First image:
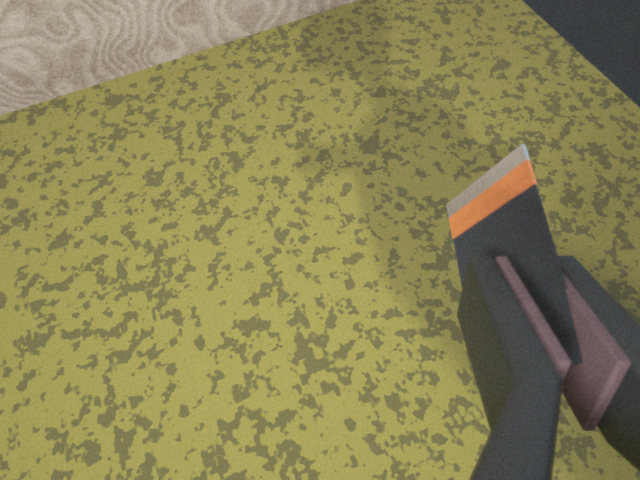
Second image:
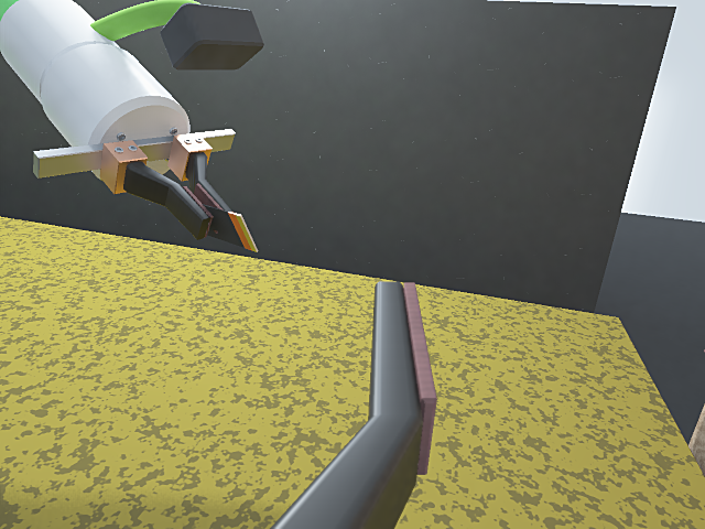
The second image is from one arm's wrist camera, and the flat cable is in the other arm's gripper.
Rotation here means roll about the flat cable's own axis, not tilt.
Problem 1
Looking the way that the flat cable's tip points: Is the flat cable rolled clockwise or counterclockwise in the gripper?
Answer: Clockwise

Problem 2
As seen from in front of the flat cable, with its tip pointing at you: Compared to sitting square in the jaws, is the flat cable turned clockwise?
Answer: No

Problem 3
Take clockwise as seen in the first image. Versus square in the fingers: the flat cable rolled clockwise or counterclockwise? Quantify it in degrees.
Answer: Clockwise, 23°

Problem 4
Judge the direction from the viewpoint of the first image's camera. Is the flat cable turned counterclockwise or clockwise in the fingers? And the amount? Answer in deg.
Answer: Clockwise, 23°
